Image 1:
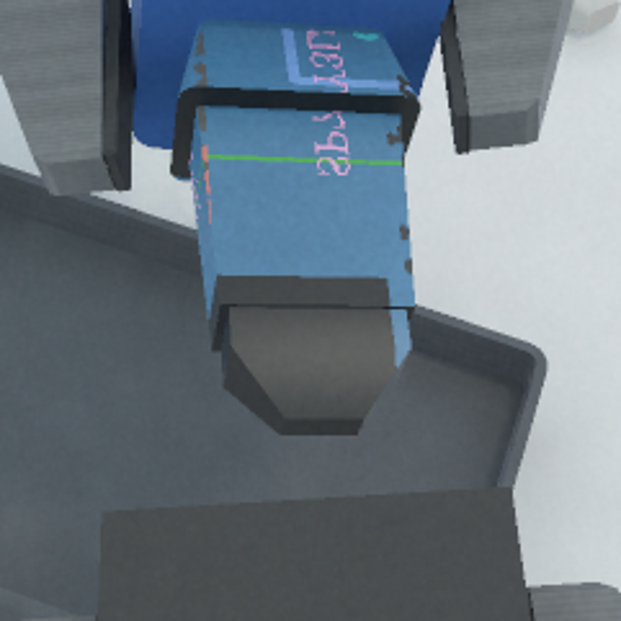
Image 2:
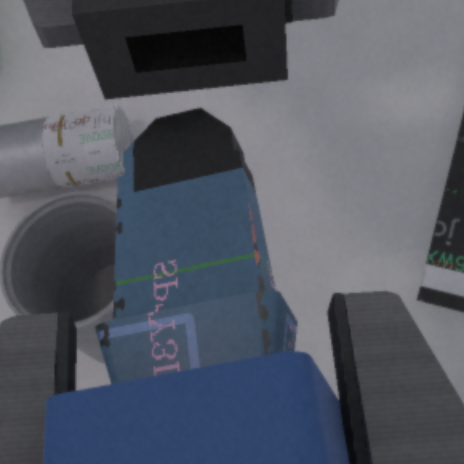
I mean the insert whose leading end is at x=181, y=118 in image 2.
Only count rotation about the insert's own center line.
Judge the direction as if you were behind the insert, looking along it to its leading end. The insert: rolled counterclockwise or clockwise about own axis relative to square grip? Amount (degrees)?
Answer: counterclockwise, 15°

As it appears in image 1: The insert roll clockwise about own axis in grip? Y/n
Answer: yes

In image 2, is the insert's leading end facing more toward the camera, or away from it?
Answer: away

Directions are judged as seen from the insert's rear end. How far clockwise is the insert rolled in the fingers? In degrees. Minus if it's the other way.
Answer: -15

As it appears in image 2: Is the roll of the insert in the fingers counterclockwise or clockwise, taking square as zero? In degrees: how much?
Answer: counterclockwise, 15°
